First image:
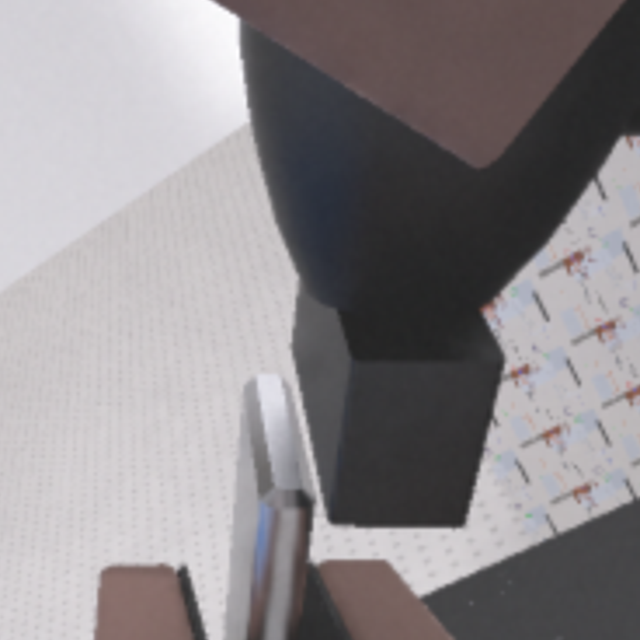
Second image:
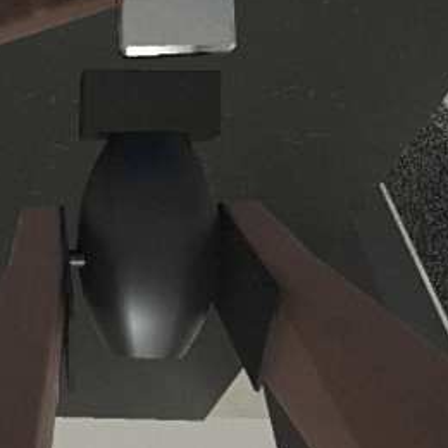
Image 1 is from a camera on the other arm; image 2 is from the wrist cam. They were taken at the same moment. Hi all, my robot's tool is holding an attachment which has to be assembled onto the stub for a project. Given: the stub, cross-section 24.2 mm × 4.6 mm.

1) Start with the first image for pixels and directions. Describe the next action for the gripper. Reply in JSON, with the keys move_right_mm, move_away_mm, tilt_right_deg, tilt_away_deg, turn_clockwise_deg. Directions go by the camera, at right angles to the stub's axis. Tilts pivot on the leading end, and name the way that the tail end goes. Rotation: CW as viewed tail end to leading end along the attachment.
{"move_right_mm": -7.4, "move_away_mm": 3.5, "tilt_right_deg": -1, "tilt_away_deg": 3, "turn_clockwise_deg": 0}

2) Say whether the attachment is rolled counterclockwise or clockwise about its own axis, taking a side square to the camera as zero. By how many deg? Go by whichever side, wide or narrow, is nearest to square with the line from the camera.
Counterclockwise, 13°

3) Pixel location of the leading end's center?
[366, 426]

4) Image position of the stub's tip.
[277, 426]

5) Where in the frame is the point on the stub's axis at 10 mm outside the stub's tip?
[288, 319]

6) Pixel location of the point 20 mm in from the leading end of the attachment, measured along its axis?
[406, 186]

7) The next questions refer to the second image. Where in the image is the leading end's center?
[147, 76]

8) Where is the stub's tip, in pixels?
[176, 54]

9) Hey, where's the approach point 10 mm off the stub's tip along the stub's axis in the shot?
[178, 101]

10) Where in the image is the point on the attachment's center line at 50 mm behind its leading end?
[144, 302]

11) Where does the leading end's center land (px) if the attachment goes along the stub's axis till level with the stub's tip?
[147, 65]

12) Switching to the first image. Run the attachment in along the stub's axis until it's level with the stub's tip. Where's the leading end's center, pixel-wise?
[362, 452]

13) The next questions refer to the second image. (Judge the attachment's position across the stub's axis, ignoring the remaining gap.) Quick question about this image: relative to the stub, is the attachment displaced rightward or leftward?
It's displaced leftward.
